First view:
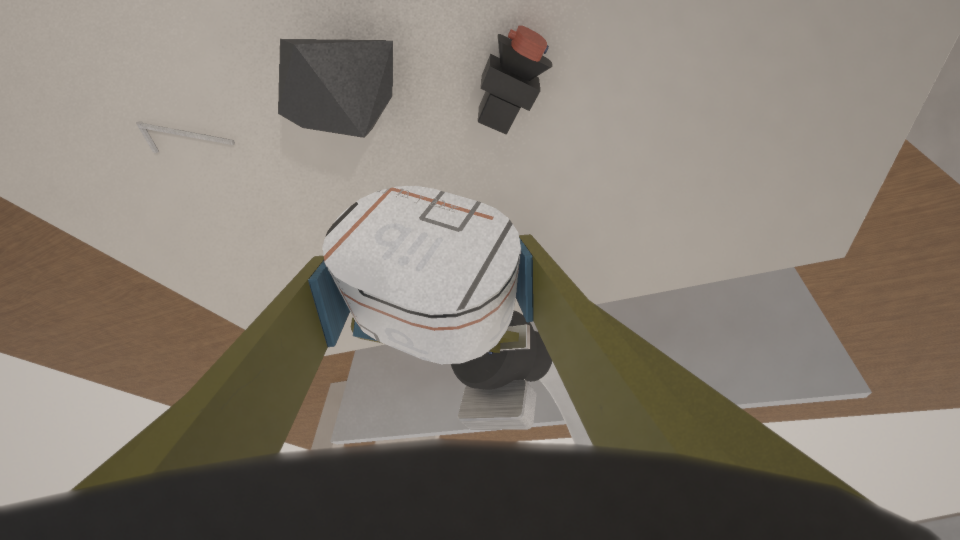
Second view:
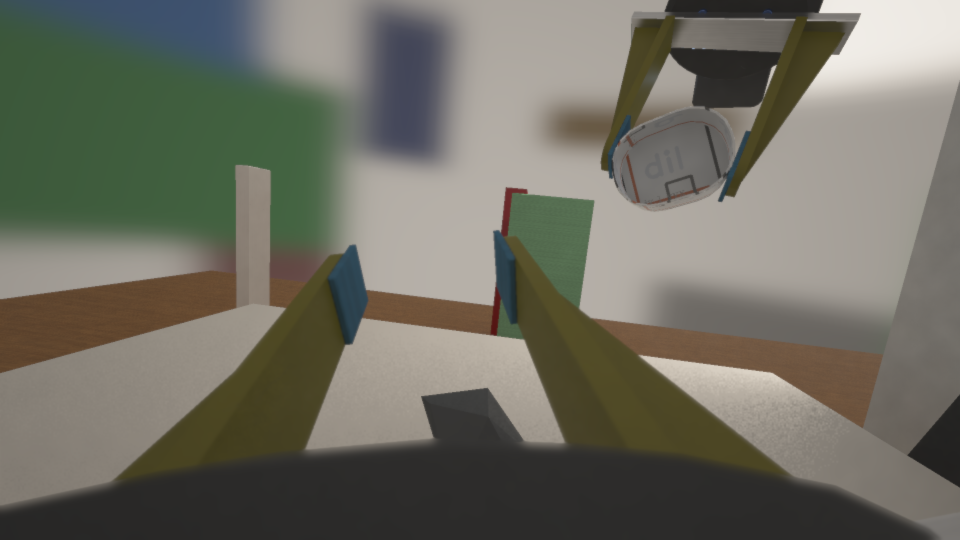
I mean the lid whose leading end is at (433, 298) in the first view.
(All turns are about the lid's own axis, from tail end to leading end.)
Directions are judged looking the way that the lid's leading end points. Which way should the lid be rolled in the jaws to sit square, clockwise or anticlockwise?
anticlockwise
